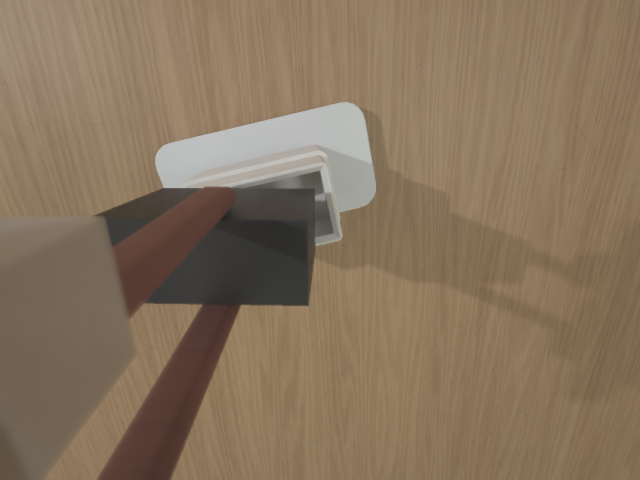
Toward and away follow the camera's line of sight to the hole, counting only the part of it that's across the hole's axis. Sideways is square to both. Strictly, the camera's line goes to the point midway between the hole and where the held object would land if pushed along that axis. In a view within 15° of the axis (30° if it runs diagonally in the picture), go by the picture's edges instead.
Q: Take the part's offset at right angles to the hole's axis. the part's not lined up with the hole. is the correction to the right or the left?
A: to the right
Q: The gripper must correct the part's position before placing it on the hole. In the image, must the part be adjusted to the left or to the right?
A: To the right
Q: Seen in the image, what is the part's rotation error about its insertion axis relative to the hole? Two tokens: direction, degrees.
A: clockwise 13
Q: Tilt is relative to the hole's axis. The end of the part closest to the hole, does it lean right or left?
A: It leans right.
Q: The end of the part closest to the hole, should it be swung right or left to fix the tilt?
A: It should be swung left.
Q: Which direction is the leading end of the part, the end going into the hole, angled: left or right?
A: right
